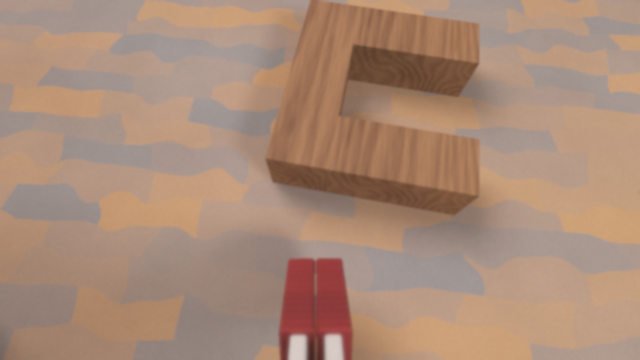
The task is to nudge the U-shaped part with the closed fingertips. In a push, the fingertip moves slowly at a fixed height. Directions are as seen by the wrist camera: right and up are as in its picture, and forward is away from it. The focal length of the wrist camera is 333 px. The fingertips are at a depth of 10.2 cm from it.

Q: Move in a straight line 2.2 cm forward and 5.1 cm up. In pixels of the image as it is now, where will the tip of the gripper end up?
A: (316, 132)

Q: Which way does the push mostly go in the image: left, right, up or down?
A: up

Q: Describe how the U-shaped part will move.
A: It slides, and turns clockwise by about 10° (seen from above).
